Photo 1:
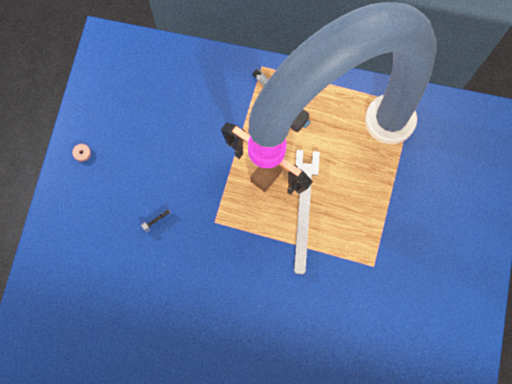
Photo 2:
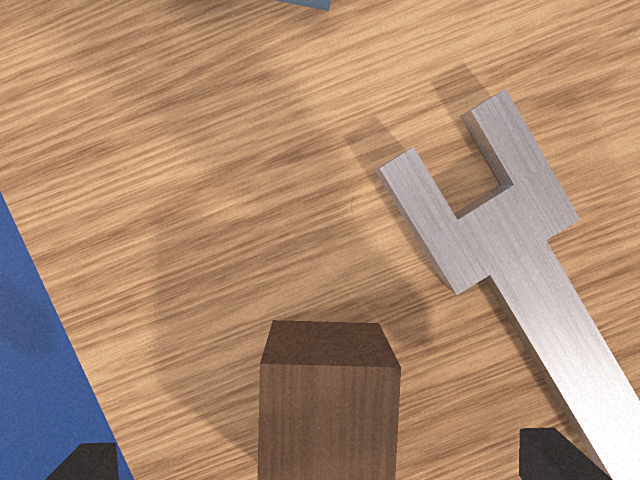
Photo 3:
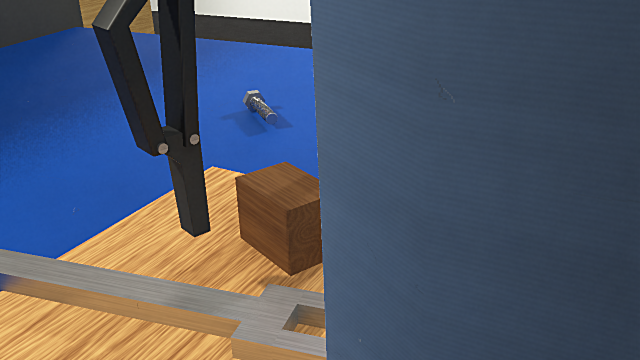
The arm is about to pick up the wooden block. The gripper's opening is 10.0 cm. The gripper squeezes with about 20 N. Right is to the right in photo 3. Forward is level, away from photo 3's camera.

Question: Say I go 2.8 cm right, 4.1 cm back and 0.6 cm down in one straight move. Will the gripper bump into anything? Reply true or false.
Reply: false
